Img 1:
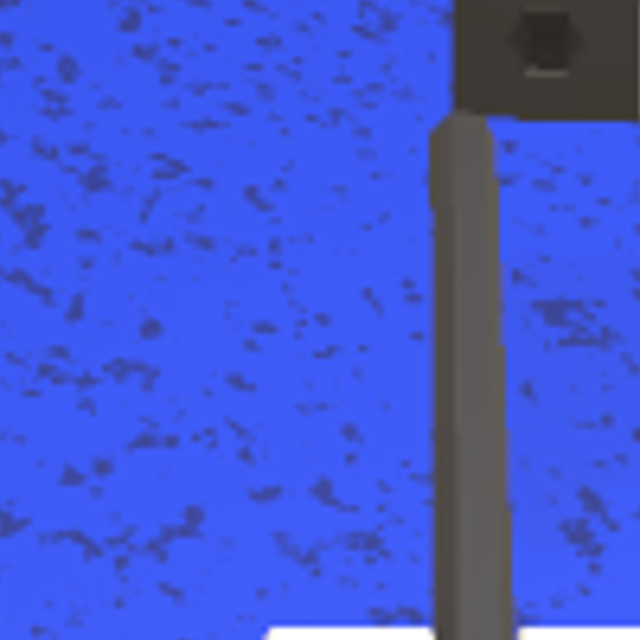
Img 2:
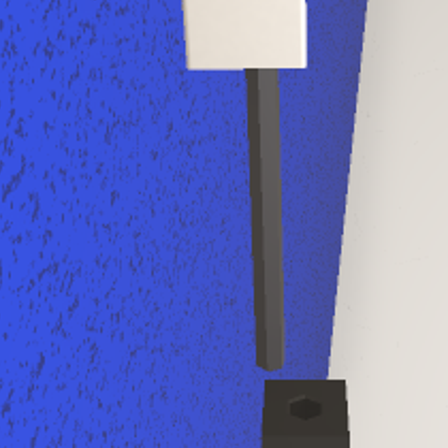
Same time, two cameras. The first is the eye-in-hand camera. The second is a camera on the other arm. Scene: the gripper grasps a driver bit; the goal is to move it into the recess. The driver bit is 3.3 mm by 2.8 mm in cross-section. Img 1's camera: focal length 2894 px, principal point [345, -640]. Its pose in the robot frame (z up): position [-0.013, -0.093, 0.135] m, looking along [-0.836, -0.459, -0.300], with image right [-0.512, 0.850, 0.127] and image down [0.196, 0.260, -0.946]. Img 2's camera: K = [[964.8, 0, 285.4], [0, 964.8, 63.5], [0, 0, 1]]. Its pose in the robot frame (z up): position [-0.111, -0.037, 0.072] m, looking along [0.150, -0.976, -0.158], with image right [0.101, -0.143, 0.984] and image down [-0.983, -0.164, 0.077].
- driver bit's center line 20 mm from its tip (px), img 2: [265, 198]
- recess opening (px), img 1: [546, 43]
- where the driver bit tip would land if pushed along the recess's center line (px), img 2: [271, 383]
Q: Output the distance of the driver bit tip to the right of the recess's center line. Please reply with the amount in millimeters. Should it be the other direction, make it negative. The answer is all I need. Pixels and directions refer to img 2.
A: -3.6
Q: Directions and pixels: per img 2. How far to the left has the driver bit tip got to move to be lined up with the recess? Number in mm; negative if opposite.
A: -3.6
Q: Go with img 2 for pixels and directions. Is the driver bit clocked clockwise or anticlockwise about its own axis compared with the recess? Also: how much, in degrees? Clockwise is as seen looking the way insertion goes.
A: 10.6 deg clockwise
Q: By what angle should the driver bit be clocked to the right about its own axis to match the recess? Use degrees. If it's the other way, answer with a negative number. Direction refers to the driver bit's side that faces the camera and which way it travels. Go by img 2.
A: +10.6
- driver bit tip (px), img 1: [463, 135]
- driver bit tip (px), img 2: [270, 363]
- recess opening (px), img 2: [305, 406]
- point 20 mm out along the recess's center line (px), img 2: [304, 232]
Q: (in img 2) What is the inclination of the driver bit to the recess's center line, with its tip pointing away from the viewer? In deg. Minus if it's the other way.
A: +3.9
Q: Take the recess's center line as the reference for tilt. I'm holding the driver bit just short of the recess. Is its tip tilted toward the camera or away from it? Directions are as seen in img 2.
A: Away from the camera.
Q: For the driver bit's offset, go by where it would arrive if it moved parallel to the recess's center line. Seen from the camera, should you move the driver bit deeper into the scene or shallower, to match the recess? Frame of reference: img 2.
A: Shallower
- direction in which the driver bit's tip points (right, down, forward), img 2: [0.02, 0.94, 0.35]
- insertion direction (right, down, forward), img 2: [0.01, 0.96, 0.28]
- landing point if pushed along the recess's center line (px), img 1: [466, 106]
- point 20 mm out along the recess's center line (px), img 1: [531, 298]
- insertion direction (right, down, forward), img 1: [0.10, -0.32, 0.94]
